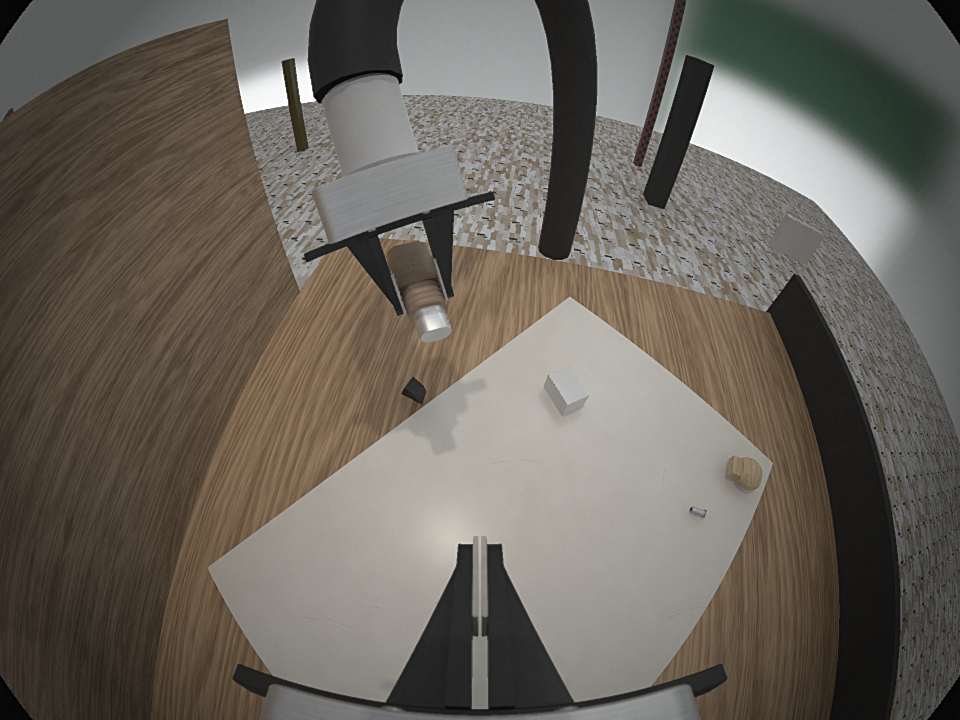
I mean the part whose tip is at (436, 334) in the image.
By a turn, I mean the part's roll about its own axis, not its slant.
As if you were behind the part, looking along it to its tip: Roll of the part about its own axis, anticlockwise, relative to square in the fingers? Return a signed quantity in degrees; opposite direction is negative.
9
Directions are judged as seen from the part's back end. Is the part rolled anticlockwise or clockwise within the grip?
Anticlockwise
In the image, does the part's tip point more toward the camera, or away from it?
Toward
